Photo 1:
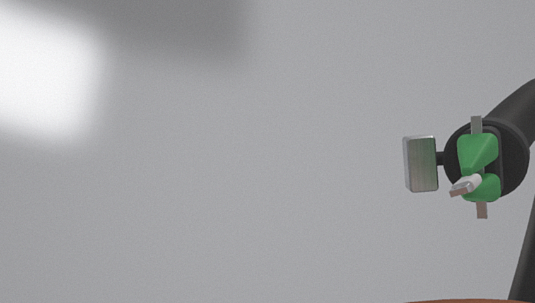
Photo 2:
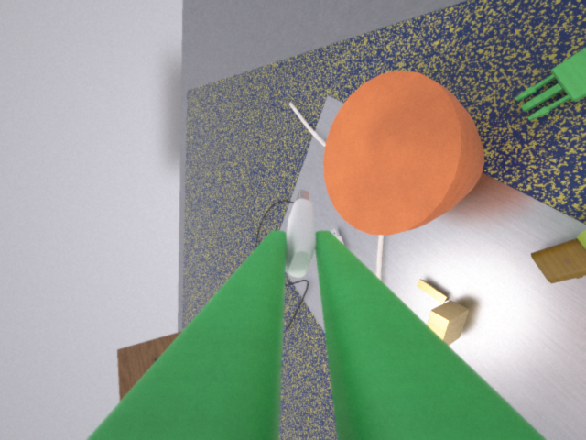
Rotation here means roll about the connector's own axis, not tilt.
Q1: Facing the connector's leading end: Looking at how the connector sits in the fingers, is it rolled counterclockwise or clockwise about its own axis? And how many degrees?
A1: Counterclockwise, 17 degrees
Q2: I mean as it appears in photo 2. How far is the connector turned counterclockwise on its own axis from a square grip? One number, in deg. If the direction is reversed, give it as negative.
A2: -17
